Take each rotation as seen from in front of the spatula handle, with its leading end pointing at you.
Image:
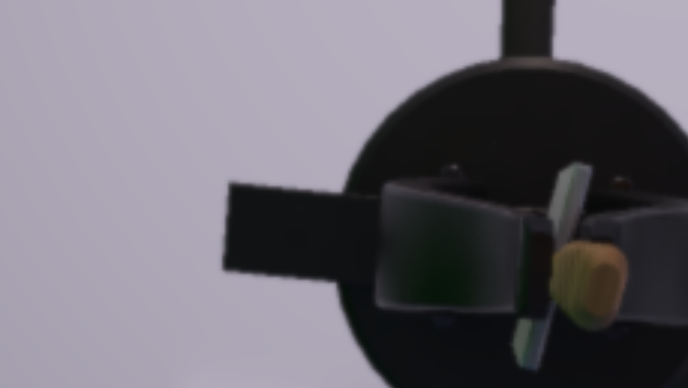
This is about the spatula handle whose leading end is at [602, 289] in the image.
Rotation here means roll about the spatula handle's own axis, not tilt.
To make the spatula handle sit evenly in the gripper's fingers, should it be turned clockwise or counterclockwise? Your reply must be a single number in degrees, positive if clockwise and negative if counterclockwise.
-12

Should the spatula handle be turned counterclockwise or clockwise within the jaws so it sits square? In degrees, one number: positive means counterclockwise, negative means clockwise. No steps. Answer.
12
